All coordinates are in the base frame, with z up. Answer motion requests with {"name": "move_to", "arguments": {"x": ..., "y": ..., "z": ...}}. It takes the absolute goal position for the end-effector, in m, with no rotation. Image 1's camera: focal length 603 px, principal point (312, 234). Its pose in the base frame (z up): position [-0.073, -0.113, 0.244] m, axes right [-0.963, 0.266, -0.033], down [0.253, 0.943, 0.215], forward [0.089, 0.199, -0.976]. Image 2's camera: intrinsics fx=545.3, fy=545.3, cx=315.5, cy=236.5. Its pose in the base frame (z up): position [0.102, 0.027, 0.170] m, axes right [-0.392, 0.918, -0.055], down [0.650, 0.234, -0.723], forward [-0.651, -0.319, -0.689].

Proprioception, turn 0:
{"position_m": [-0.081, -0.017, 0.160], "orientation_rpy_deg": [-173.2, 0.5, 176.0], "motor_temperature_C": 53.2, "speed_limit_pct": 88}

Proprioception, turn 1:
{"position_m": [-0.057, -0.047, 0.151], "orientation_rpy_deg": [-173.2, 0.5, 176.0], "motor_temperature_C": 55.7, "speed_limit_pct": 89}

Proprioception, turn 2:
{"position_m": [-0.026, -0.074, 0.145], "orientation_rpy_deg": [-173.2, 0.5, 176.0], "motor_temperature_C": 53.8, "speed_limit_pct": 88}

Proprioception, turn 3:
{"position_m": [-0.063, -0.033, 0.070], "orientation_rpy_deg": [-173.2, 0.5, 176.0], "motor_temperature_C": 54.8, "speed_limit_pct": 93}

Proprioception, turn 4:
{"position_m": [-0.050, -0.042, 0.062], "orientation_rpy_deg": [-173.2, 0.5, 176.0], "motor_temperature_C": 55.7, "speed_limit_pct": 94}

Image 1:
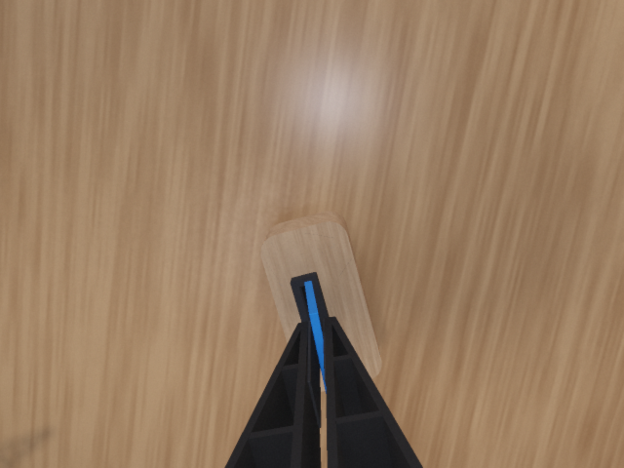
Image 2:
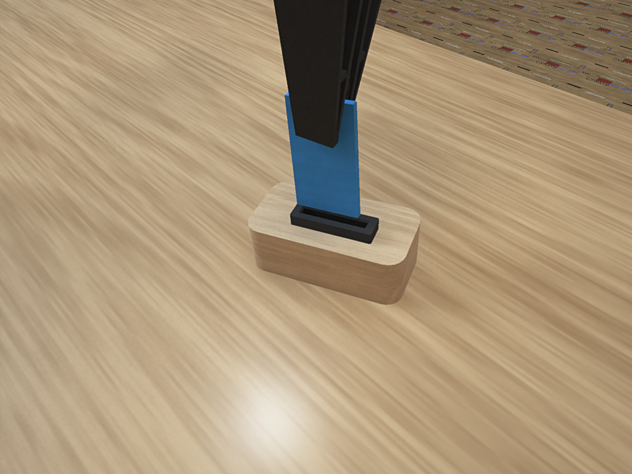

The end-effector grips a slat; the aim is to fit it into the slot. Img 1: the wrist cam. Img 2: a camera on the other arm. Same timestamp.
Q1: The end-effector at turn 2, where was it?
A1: [-0.026, -0.074, 0.145]
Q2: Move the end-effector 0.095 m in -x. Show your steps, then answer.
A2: Now at [-0.050, -0.042, 0.062]
Move by [-0.095, 0.000, 0.000]
x: -0.050 - 0.095 = -0.145
y: -0.042 + 0.000 = -0.042
z: 0.062 + 0.000 = 0.062
=> {"name": "move_to", "arguments": {"x": -0.145, "y": -0.042, "z": 0.062}}
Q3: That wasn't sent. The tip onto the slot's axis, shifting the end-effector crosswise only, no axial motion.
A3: {"name": "move_to", "arguments": {"x": -0.049, "y": -0.039, "z": 0.062}}
